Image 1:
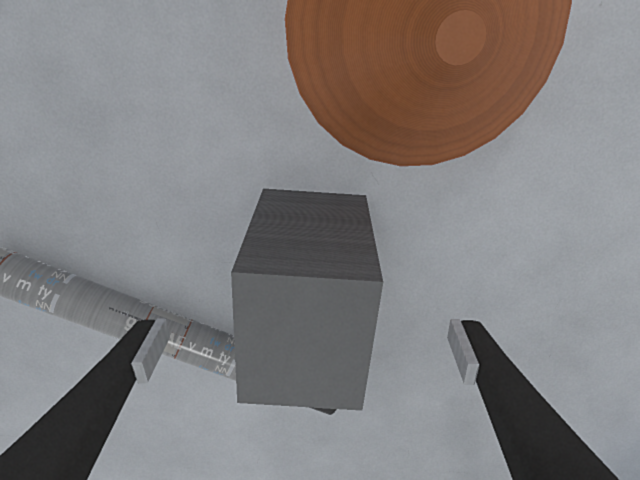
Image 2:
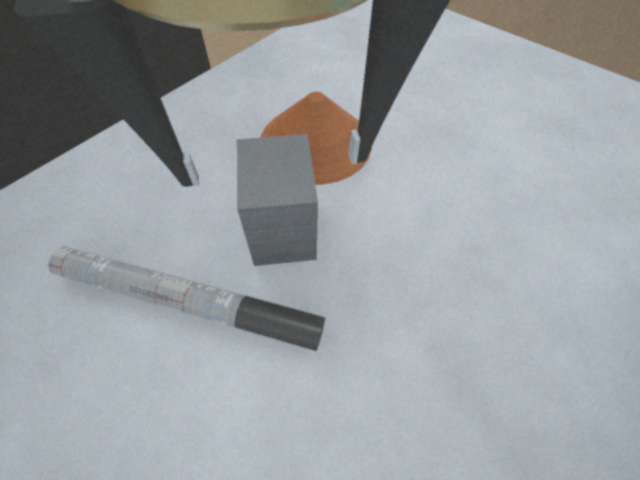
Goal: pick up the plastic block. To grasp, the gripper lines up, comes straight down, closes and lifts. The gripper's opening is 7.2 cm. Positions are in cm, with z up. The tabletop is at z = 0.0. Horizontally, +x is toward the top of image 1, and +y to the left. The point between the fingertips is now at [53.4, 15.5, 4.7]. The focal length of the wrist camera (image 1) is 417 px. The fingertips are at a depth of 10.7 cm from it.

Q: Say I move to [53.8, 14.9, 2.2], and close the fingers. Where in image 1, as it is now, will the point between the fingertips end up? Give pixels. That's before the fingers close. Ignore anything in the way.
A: [327, 261]

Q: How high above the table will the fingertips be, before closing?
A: 2.2 cm

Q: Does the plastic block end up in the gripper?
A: Yes
